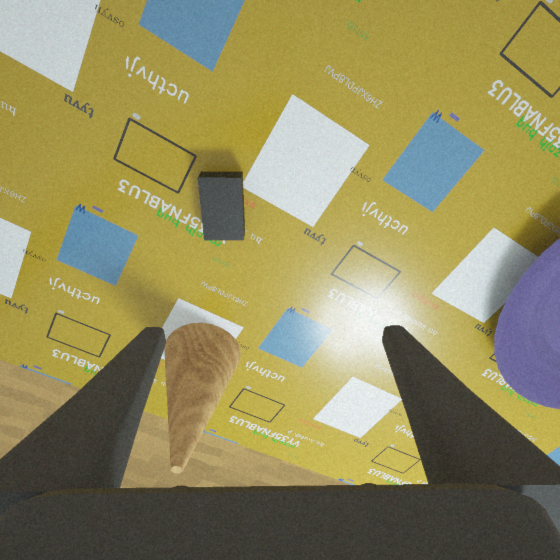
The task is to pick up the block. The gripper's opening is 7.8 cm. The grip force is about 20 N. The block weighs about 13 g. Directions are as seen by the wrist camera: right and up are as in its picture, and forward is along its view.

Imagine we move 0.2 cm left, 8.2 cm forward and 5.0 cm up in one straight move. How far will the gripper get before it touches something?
All the way
